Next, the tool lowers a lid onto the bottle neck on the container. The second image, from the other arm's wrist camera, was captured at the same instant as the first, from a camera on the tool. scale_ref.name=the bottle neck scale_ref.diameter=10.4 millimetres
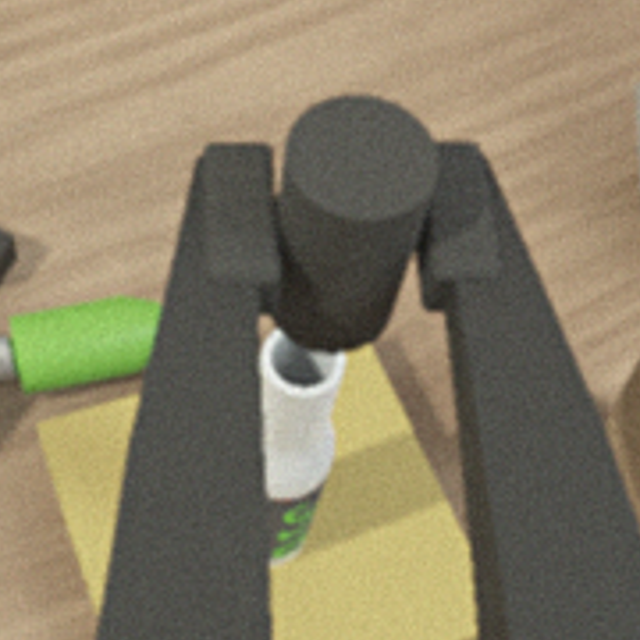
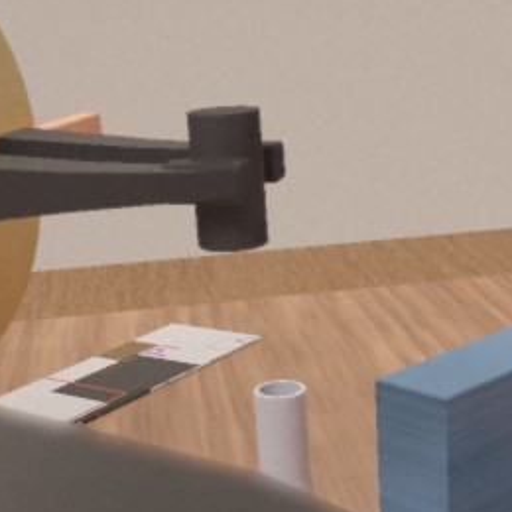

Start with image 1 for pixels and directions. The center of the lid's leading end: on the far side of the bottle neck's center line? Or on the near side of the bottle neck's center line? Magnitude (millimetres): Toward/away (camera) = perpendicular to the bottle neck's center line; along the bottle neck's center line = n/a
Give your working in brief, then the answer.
Image 1: leading end at [329, 298], bottle neck at [303, 358]
Image 2: leading end at [233, 244], bottle neck at [279, 388]
Let g be the gap along the axis, d the offset away from image 1's camera, and s the offset to the right in image 1
s ≈ 1.4 mm
In image 1 it looks 6.6 mm out along the axis: 0.46 g + 0.89 d - 0.01 s = 6.6
In image 2 it looks 28.2 mm out along the axis: 0.94 g - 0.18 d - 0.29 s = 28.2
Solving: g = 29.0 mm, d = -7.6 mm
Final answer: 7.6 mm to the near side
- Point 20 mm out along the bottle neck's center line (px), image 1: [320, 279]
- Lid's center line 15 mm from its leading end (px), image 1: [347, 219]
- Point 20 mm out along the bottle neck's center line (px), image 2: [273, 291]
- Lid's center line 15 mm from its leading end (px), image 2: [227, 165]
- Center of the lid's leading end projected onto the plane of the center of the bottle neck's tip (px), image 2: [244, 386]
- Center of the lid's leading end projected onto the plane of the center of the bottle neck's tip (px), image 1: [302, 412]
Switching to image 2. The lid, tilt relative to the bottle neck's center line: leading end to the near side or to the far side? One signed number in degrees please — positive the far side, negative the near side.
0
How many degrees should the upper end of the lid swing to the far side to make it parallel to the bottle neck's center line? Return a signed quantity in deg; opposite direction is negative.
0
